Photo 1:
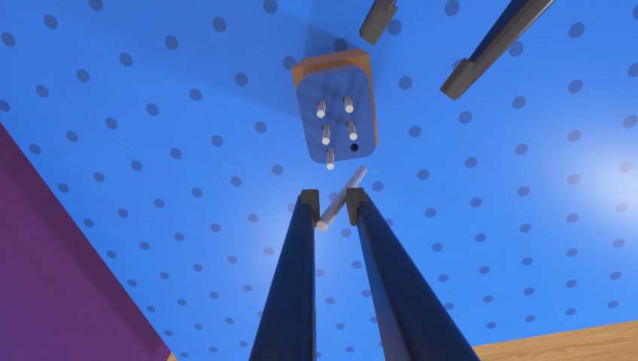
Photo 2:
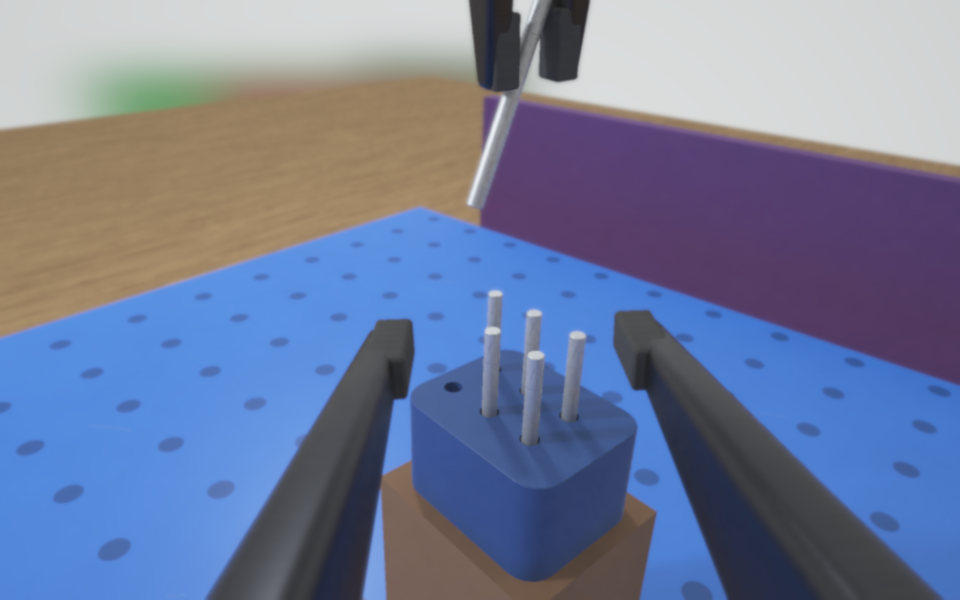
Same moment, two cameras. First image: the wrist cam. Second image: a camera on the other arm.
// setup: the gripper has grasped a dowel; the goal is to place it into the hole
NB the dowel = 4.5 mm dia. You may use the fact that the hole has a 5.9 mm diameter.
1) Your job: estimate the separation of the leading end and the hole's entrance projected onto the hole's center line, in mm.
62 mm
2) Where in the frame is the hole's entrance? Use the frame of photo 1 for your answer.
(354, 147)
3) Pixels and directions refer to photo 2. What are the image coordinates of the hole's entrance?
(453, 387)
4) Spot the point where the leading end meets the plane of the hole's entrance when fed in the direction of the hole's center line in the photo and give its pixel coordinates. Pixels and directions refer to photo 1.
(355, 133)
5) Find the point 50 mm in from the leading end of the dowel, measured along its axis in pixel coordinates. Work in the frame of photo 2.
(539, 9)
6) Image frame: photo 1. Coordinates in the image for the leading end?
(362, 169)
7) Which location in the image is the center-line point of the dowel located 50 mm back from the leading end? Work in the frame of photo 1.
(325, 220)
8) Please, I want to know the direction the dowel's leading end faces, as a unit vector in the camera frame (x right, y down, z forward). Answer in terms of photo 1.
[0.39, -0.41, 0.82]
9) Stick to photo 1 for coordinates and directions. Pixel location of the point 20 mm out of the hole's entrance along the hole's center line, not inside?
(356, 158)
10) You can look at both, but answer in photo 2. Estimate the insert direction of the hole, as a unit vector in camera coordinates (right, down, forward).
[-0.03, 0.89, 0.44]
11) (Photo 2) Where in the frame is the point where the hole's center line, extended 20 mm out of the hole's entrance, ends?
(454, 331)
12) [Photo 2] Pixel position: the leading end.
(474, 206)
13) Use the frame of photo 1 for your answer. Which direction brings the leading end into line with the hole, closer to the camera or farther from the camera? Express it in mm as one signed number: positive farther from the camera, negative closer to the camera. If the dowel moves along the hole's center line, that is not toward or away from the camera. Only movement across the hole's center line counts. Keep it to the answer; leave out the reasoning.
10
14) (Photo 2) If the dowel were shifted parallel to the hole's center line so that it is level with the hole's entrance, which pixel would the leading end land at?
(469, 403)
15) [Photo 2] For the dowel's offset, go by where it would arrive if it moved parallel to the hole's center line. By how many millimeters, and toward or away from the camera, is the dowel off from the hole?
9 mm toward the camera.
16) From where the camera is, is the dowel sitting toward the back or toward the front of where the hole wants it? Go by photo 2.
front
